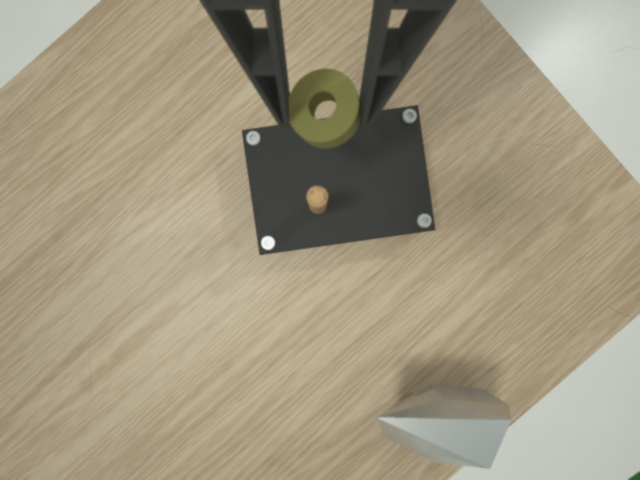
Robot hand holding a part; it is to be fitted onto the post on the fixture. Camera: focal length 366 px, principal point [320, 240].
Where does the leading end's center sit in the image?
[327, 114]
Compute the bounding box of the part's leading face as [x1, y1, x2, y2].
[295, 80, 361, 148]
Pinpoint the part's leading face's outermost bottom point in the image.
[327, 148]
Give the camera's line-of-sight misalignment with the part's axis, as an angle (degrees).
22
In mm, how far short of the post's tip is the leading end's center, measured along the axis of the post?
Unclear from nearly end-on: roughly 4 to 19 mm. A side view would settle it.
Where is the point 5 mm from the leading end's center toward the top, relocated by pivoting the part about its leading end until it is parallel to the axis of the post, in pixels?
[328, 109]
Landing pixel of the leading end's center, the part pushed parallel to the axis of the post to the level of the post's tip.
[327, 122]
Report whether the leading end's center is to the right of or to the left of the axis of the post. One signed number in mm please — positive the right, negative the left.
+3.8
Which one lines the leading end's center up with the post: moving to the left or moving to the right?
Left
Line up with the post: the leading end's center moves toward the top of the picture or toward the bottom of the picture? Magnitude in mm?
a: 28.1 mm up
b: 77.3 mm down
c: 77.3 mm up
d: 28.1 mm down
d
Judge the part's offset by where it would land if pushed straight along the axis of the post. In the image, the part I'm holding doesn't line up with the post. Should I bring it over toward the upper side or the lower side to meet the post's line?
lower
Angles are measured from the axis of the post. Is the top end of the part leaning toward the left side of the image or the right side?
Left side
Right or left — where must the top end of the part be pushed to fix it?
It must be pushed to the right.
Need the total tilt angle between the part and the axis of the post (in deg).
13
